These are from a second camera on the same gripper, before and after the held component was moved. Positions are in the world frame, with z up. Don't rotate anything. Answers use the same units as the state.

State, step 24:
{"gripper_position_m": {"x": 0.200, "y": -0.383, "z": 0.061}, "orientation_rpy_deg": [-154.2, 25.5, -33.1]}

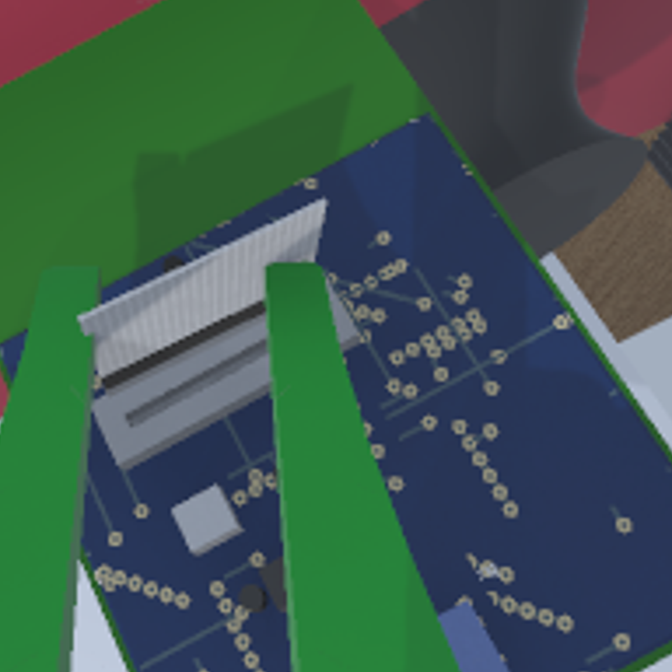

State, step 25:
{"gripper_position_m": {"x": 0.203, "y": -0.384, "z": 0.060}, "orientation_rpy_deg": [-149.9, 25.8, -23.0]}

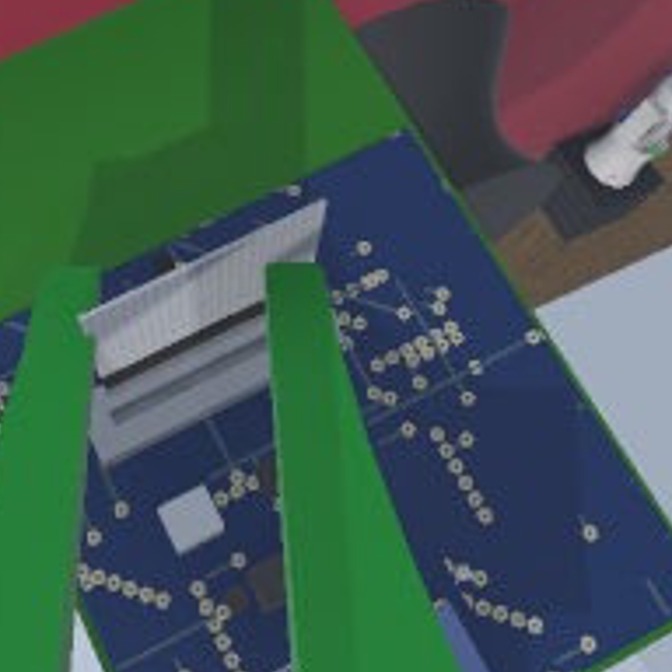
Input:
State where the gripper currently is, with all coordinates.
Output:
{"x": 0.203, "y": -0.384, "z": 0.060}
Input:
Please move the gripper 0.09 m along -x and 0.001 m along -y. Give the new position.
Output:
{"x": 0.113, "y": -0.385, "z": 0.060}
